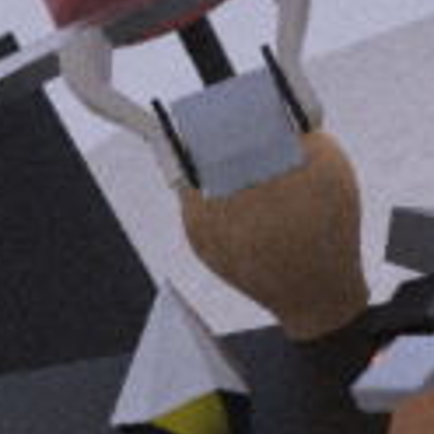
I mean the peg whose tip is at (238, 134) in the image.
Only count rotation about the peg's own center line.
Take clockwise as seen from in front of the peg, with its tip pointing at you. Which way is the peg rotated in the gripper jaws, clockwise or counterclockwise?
Clockwise
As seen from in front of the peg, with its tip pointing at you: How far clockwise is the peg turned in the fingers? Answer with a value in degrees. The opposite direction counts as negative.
+6
